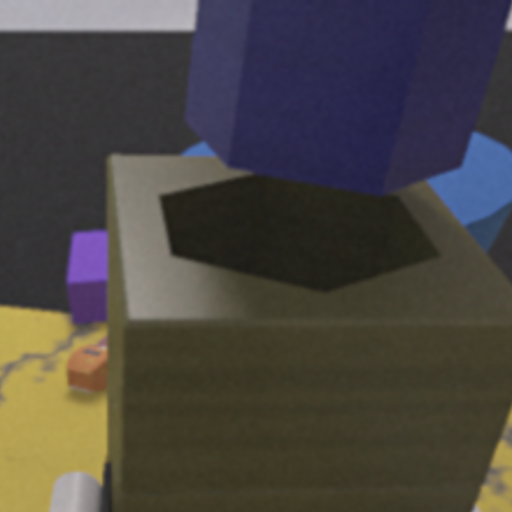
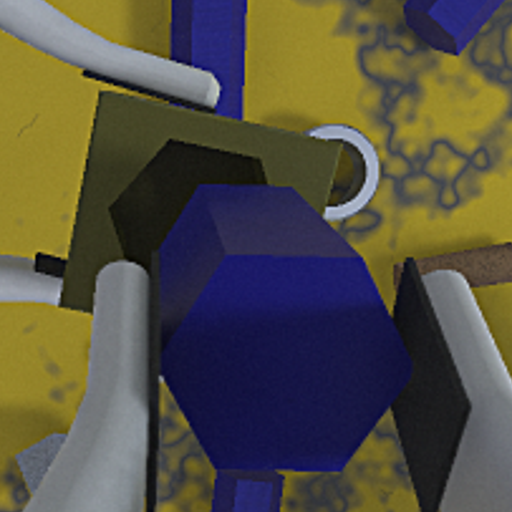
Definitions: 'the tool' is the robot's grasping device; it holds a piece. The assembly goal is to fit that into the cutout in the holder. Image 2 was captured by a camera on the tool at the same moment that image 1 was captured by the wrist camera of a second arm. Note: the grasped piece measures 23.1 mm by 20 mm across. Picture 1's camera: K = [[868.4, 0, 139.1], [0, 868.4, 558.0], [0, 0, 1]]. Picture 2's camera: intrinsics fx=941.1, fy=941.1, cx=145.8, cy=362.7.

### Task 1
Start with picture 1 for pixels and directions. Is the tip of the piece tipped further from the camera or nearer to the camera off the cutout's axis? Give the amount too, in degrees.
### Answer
nearer, 1°

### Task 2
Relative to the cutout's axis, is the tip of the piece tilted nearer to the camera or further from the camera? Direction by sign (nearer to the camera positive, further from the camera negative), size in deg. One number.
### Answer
1

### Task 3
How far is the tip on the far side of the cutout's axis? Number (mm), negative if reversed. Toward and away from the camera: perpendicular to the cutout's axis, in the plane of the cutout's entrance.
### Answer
6.7

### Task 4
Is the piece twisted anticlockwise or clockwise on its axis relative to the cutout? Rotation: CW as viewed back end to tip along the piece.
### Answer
anticlockwise

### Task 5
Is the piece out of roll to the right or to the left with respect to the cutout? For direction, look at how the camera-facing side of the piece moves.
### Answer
right

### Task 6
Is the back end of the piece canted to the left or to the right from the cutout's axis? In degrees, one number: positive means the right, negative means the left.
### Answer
3

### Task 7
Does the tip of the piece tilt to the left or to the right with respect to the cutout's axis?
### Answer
left
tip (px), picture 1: x=319, y=143
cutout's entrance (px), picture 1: x=292, y=224
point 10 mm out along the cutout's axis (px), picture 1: x=313, y=87
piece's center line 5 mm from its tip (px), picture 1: x=333, y=75
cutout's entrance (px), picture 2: x=197, y=227
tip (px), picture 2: x=241, y=263
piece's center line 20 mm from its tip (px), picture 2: x=258, y=305
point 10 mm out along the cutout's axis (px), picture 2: x=201, y=238
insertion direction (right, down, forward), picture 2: [0.00, -0.27, 0.96]
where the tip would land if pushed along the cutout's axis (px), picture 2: x=237, y=258
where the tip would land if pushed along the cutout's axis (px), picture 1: x=311, y=194

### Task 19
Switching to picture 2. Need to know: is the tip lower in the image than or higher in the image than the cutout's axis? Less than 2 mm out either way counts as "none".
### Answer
lower

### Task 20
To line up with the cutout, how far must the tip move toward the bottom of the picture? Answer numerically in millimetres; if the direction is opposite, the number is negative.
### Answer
-4.0
